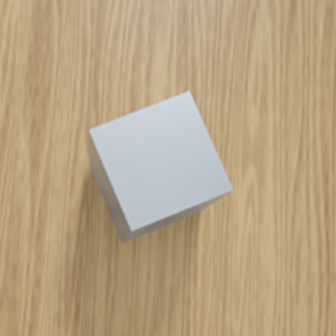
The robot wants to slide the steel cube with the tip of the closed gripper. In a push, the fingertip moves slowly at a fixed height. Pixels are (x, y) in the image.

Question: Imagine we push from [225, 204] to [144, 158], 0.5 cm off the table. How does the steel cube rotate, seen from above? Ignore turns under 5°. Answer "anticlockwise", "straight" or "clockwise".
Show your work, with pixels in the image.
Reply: In the image, it goes mostly left.
The center of mass is at [152, 175]. Projected to the push's height, it's at [146, 185].
The push's line passes above the center of mass.
Pushing left, above the center of mass, turns it counterclockwise.
Answer: anticlockwise
